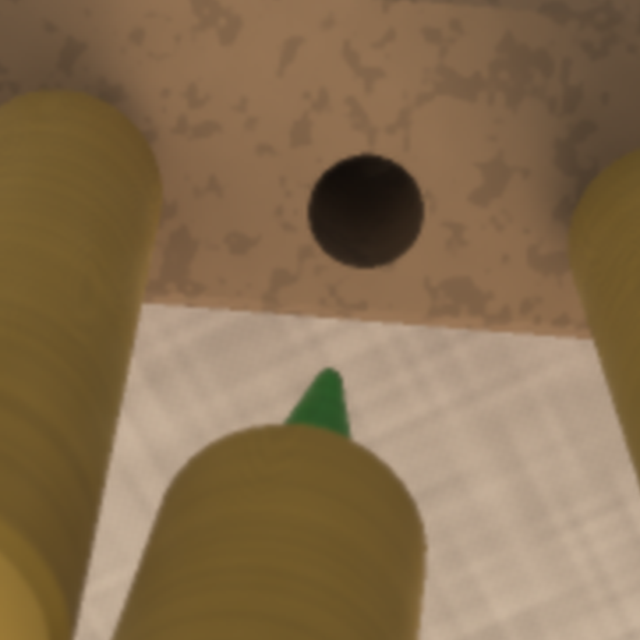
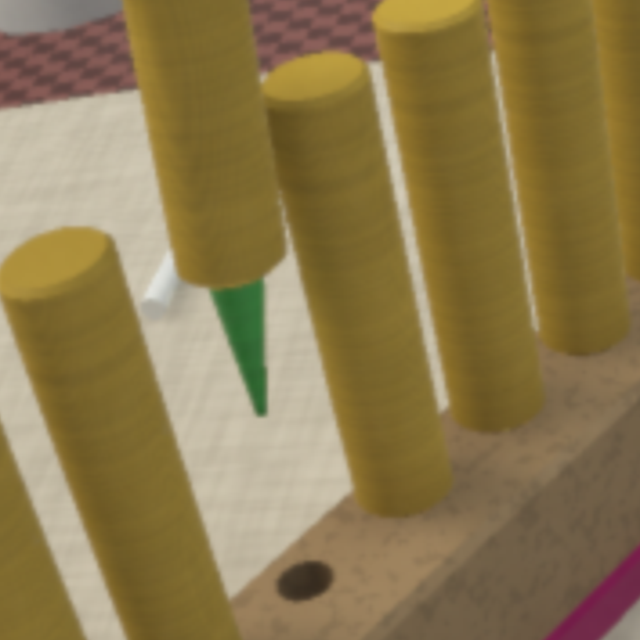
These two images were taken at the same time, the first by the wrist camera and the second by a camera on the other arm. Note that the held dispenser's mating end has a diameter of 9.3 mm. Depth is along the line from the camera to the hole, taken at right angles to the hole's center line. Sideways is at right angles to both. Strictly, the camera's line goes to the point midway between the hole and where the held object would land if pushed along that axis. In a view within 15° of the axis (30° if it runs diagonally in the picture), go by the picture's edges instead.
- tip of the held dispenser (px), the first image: (329, 380)
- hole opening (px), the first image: (365, 212)
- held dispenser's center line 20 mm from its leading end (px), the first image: (301, 500)
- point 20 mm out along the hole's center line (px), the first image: (371, 293)
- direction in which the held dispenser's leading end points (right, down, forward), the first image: [0.09, -0.51, 0.86]
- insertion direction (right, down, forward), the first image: [0.00, -0.50, 0.86]
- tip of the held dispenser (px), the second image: (261, 414)
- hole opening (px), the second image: (305, 580)
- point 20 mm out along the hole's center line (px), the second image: (277, 485)
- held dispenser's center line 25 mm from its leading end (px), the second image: (234, 271)
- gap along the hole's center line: 30.8 mm
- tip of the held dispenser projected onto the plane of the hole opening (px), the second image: (304, 564)
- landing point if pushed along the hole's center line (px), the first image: (326, 242)
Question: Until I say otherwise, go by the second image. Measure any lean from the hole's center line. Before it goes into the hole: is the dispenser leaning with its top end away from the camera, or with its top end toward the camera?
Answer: away
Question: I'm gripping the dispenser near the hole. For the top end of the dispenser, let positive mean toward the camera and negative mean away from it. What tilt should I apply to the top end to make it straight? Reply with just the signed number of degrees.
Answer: 4
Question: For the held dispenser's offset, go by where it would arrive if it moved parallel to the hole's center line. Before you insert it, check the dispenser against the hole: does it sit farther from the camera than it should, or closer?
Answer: Farther
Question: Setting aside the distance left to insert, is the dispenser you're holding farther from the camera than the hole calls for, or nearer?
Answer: Farther
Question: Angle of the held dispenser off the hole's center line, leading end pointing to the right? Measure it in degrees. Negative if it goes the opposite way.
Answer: -4
